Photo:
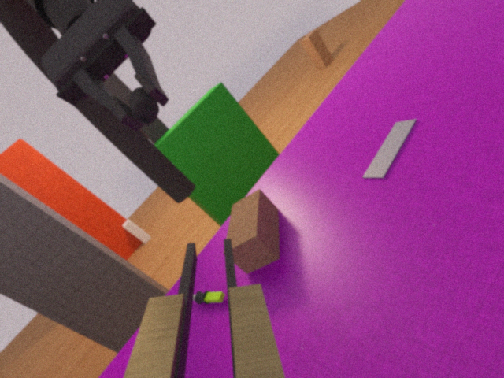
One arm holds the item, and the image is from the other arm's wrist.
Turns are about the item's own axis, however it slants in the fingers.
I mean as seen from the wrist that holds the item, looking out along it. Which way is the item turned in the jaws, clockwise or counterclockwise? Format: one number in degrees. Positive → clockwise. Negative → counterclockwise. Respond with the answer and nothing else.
19
